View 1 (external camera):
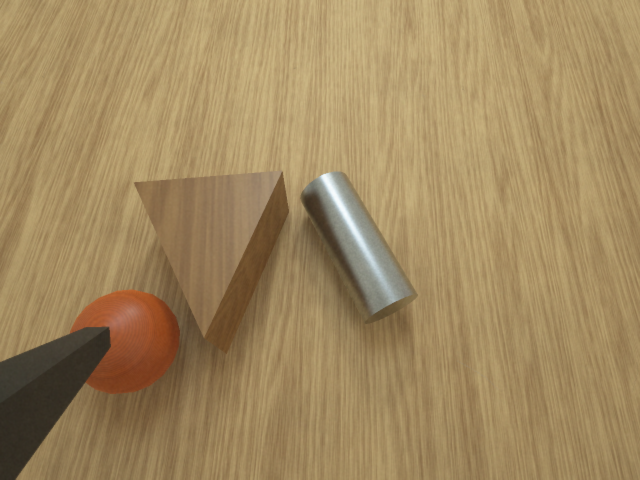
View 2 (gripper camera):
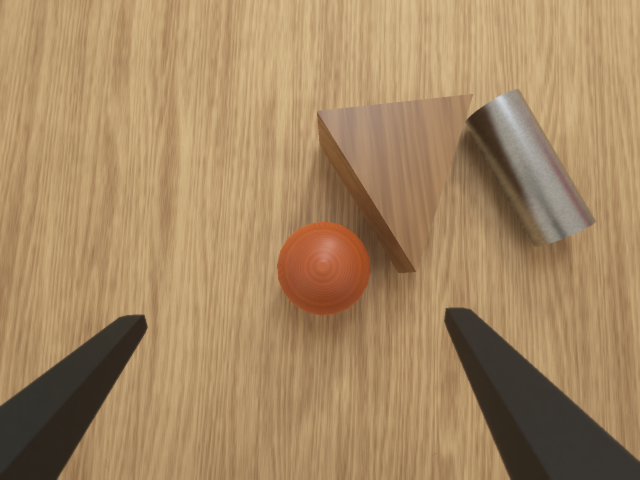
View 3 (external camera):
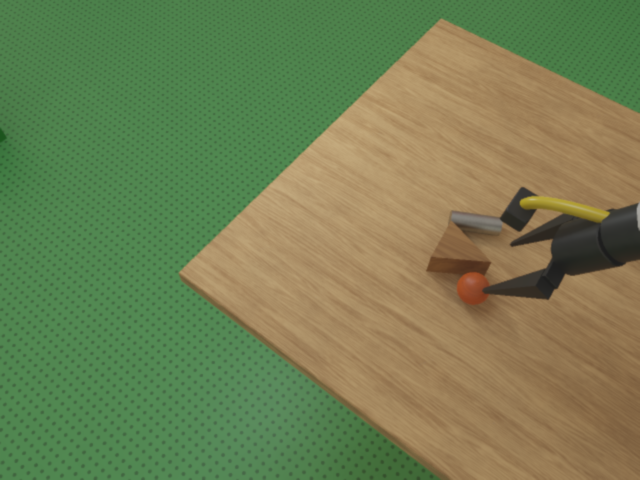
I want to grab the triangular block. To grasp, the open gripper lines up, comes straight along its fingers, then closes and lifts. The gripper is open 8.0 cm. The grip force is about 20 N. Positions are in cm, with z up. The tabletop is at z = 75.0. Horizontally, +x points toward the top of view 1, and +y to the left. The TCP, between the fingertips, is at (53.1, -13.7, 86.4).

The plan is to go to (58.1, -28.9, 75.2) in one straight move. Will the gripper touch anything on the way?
Yes
